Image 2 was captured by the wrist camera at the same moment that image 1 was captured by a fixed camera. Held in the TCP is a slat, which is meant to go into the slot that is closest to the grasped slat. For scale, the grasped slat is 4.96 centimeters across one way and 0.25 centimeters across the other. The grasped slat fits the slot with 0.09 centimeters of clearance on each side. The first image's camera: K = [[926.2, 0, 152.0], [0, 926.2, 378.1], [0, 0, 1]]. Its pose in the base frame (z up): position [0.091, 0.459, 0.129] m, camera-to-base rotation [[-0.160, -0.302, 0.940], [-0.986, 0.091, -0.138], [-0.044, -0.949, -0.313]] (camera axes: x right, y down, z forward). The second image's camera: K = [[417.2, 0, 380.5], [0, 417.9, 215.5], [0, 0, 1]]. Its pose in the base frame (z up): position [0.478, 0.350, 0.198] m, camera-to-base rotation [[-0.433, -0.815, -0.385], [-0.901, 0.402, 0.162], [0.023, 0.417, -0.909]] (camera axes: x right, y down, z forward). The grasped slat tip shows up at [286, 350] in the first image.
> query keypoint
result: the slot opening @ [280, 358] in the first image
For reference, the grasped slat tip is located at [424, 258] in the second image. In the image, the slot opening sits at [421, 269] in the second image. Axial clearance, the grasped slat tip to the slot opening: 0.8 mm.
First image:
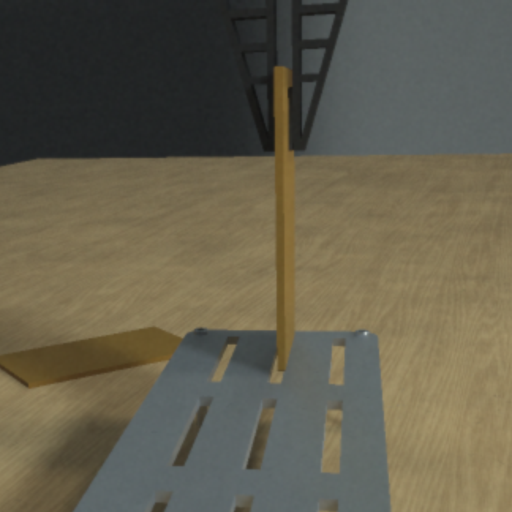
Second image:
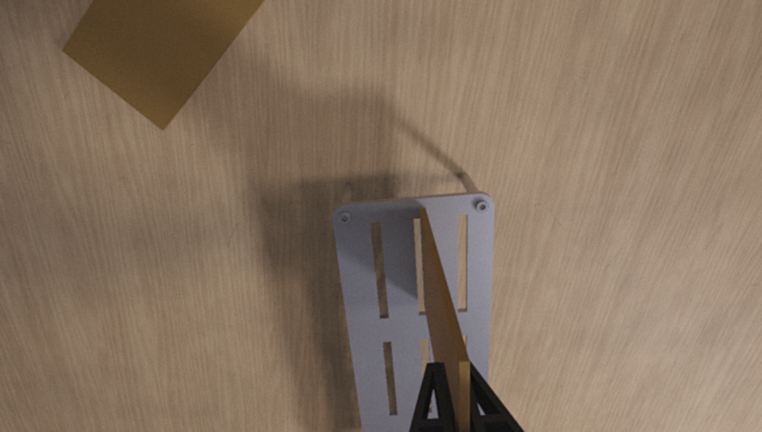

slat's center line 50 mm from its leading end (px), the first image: [285, 202]
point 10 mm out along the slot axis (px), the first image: [280, 329]
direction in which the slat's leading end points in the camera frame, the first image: [0.05, 0.96, 0.28]
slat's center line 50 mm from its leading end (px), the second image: [440, 331]
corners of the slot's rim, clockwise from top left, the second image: [413, 218], [423, 218], [427, 315], [418, 315]
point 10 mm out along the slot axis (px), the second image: [423, 282]
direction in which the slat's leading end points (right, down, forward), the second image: [-0.01, -0.39, 0.92]
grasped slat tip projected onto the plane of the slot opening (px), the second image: [424, 258]
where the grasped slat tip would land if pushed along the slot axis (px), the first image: [286, 353]
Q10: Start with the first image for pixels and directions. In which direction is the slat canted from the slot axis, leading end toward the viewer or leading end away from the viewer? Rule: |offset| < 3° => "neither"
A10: neither
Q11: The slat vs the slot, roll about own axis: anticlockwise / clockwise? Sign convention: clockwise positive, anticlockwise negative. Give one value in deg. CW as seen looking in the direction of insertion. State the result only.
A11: 0.0
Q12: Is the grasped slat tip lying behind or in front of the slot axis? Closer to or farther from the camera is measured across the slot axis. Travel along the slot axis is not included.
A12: behind
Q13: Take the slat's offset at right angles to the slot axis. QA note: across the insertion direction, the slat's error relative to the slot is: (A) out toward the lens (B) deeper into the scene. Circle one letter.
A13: B
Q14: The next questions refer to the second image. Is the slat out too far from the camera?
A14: No
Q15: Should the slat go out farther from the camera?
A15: Yes
